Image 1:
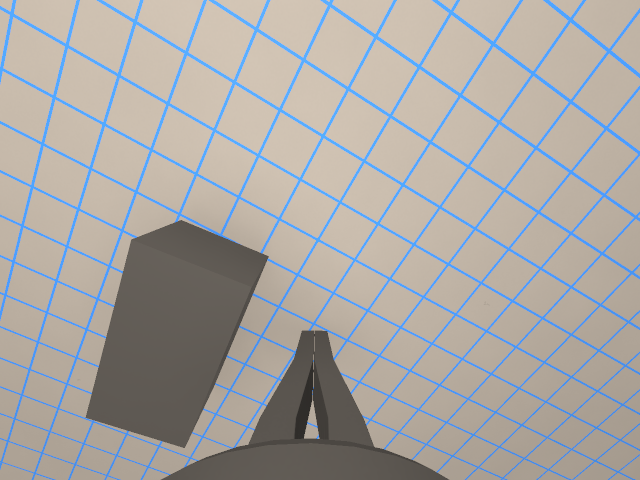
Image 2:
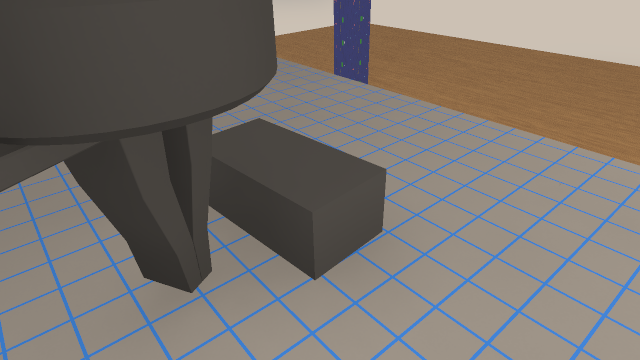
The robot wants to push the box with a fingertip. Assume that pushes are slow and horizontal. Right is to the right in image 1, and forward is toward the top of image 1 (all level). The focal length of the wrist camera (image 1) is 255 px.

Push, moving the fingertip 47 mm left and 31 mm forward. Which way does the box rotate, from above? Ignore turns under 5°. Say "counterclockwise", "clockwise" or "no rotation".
counterclockwise
